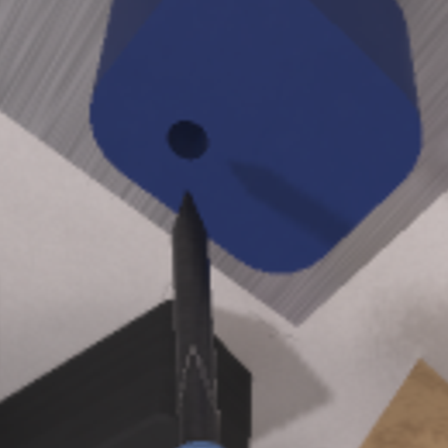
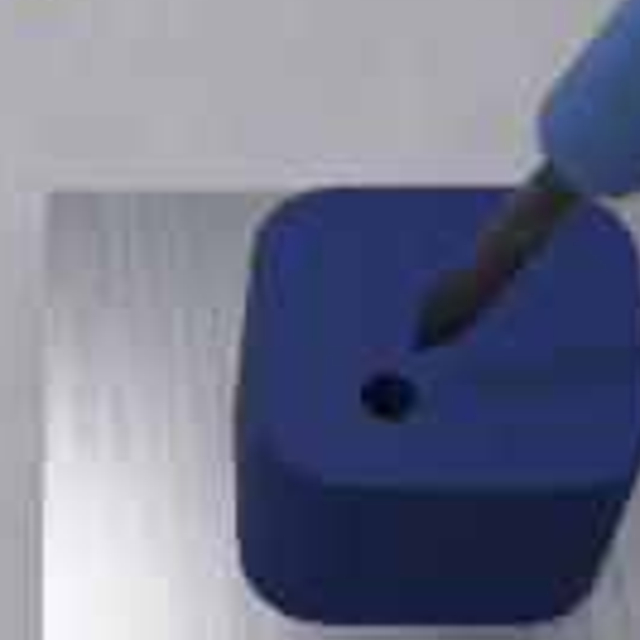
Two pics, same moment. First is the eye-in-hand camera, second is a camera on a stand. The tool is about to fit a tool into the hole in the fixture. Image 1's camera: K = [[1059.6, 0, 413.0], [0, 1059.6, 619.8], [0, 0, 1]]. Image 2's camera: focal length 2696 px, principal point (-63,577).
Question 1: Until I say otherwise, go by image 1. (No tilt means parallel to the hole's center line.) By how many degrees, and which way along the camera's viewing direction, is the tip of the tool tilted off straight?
13.8° toward the camera

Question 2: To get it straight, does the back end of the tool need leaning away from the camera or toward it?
Toward the camera

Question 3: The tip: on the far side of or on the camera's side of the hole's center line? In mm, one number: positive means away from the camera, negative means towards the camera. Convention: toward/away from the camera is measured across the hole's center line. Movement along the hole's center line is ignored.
1

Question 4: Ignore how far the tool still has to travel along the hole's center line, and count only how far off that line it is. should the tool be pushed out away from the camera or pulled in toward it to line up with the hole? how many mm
pulled in toward the camera, 1 mm

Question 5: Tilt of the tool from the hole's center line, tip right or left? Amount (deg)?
left, 6.5°

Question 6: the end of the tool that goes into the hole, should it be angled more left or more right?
right

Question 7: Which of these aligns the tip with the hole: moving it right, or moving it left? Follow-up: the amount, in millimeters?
left, 1 mm
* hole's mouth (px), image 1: (187,140)
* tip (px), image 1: (187,192)
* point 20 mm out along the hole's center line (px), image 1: (176,249)
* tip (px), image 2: (416,348)
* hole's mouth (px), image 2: (389,396)
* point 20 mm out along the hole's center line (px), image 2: (421,249)
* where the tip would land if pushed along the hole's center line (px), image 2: (403,404)
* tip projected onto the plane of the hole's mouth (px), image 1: (191,151)
